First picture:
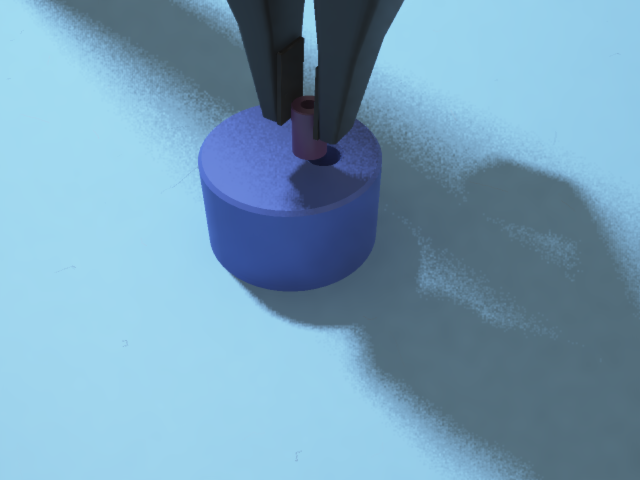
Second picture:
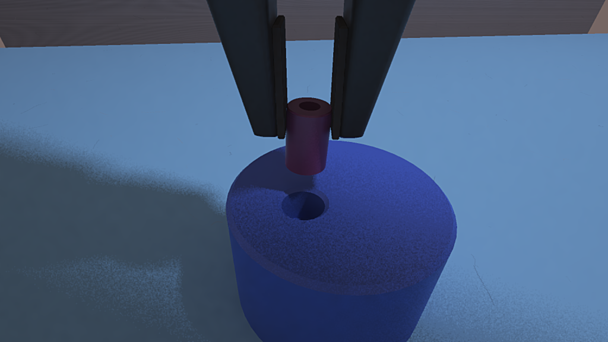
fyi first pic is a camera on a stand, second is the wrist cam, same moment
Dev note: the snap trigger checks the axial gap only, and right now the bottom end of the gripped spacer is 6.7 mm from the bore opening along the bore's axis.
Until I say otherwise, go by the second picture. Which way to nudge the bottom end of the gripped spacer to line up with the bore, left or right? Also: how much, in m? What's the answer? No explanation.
left, 0.0001 m

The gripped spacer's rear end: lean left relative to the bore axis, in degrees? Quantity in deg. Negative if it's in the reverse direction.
-1

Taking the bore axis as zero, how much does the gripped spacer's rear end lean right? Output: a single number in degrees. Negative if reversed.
1

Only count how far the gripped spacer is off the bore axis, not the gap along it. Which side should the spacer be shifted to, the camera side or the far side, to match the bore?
The camera side, 8.2 mm.

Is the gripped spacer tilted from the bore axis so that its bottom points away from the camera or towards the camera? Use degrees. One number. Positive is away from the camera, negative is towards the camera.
2
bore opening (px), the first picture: (323, 153)
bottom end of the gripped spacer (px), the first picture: (309, 149)
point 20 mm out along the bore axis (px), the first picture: (324, 101)
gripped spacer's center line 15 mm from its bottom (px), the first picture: (309, 108)
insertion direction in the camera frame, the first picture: [-0.01, 0.70, 0.71]
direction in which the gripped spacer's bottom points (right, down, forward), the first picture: [-0.01, 0.73, 0.68]
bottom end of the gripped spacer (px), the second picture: (305, 163)
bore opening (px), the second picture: (303, 202)
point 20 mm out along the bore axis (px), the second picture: (306, 132)
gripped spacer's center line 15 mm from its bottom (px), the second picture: (309, 111)
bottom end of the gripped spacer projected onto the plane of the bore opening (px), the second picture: (304, 182)
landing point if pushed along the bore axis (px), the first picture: (309, 166)

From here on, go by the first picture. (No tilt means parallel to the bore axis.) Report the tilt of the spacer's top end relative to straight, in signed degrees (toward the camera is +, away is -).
-2°

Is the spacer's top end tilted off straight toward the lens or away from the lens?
Away from the lens, 2 degrees.
